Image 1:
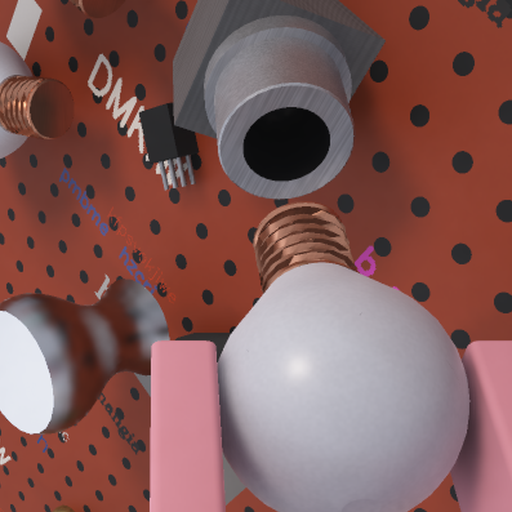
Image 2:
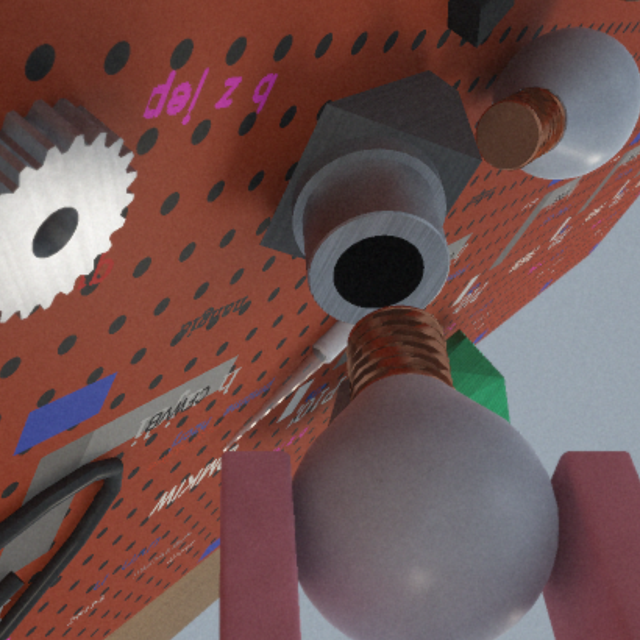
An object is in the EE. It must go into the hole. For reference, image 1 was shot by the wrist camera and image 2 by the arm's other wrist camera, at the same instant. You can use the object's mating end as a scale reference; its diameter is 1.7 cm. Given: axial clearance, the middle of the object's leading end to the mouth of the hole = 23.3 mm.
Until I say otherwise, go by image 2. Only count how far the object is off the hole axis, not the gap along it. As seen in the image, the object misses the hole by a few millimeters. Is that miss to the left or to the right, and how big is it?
To the right, 1 mm

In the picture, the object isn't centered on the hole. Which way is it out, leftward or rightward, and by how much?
Rightward, 1 mm
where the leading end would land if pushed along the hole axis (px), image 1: [285, 160]

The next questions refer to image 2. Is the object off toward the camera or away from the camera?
toward the camera

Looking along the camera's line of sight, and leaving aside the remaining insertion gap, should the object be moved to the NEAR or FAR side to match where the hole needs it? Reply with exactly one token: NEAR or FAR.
FAR

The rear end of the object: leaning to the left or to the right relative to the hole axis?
left

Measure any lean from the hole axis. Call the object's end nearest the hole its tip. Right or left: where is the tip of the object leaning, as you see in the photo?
right
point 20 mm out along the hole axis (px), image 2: [390, 343]
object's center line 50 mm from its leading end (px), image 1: [350, 461]
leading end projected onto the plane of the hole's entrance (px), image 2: [379, 258]
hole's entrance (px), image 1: [286, 145]
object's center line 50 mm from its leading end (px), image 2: [425, 589]
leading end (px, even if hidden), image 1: [298, 235]
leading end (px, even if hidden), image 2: [394, 340]
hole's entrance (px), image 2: [378, 273]
